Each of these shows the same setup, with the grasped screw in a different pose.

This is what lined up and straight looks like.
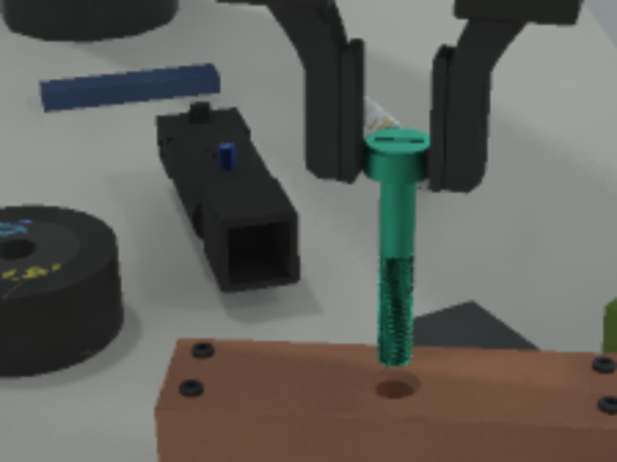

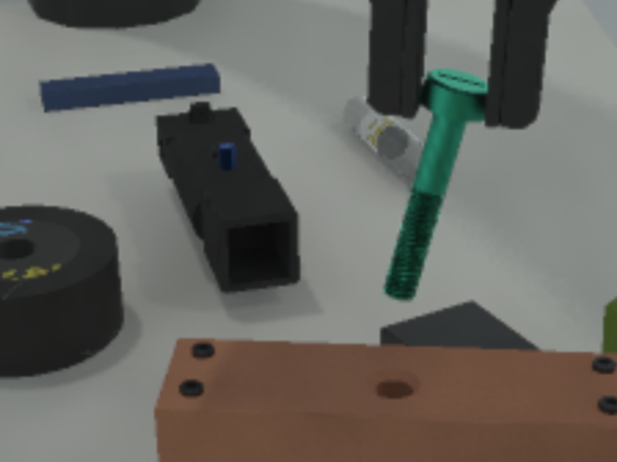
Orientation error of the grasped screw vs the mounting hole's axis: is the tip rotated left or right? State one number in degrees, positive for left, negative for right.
14
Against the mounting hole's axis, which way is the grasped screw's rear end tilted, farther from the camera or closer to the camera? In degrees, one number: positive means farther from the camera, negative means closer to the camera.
3
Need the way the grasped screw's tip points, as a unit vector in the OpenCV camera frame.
[-0.22, 0.85, 0.48]

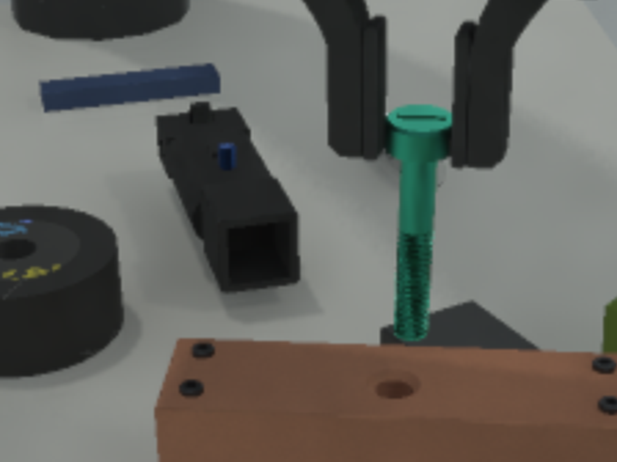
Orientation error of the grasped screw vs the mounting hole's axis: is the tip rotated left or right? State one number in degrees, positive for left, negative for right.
1
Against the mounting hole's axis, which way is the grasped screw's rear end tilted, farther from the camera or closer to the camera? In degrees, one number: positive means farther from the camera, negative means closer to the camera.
-3
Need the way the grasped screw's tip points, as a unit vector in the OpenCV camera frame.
[0.00, 0.83, 0.56]

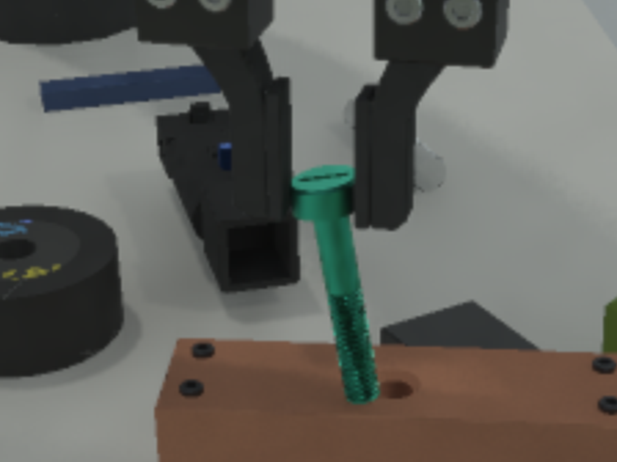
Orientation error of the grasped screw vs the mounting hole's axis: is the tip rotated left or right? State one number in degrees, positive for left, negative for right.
-9
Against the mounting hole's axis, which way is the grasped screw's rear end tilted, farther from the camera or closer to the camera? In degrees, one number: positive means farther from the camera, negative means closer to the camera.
2
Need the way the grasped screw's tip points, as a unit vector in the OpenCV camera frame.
[0.18, 0.87, 0.46]

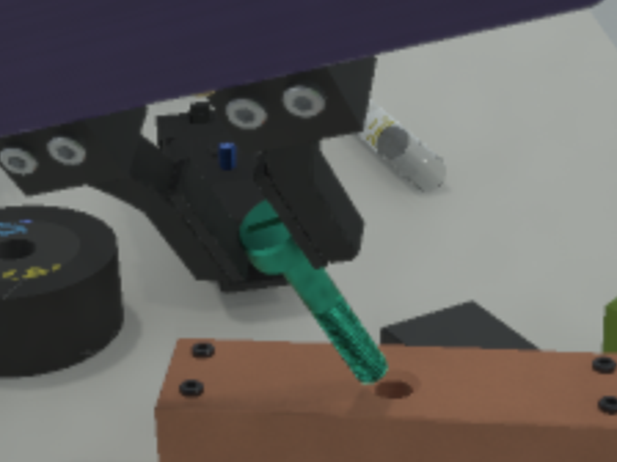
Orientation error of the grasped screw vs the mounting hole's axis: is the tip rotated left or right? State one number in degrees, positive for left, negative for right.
-22
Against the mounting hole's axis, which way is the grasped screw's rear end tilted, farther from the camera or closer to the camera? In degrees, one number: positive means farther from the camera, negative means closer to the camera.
-22
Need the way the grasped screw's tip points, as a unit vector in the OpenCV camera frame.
[0.42, 0.56, 0.71]

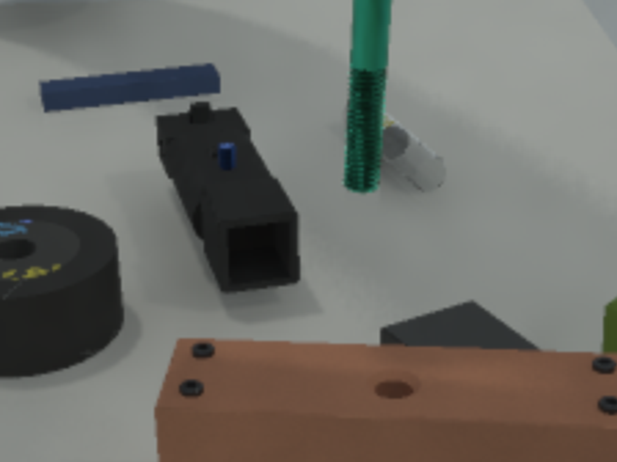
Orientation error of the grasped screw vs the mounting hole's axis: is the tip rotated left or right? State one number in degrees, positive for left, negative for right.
3
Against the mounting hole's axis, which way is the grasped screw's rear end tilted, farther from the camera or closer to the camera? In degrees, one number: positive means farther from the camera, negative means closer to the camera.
-1
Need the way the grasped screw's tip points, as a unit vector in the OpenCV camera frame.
[-0.03, 0.85, 0.53]

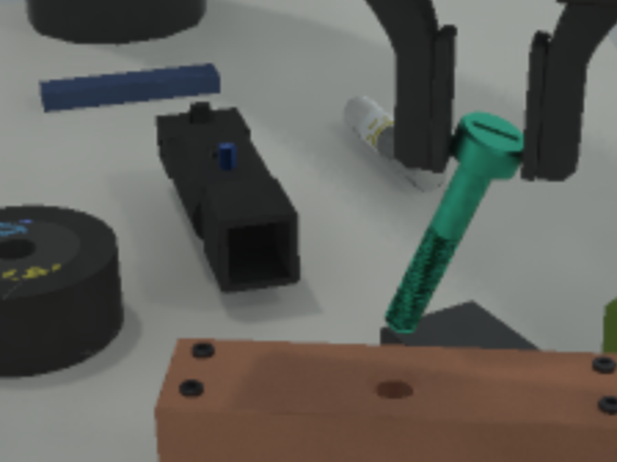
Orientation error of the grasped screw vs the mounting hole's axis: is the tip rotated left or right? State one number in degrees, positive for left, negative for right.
20
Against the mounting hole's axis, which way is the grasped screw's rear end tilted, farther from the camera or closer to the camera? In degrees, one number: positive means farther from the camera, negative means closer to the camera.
-8
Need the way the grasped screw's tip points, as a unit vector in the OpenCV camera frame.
[-0.32, 0.72, 0.62]

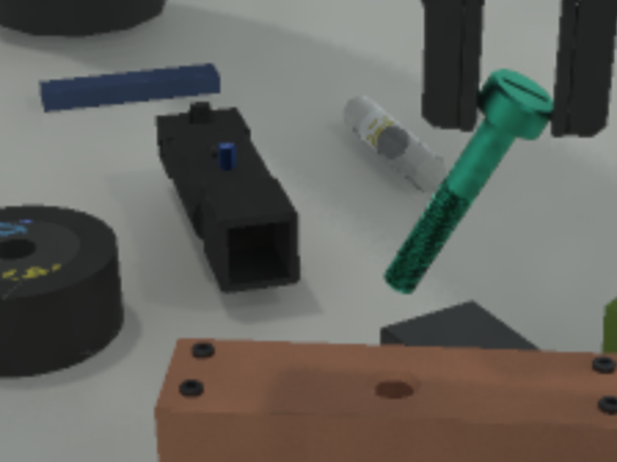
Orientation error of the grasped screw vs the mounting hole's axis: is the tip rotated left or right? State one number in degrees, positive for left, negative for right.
27
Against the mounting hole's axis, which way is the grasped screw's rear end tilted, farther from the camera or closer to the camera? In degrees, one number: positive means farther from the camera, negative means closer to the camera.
-6
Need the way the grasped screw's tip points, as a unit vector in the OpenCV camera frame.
[-0.43, 0.70, 0.57]
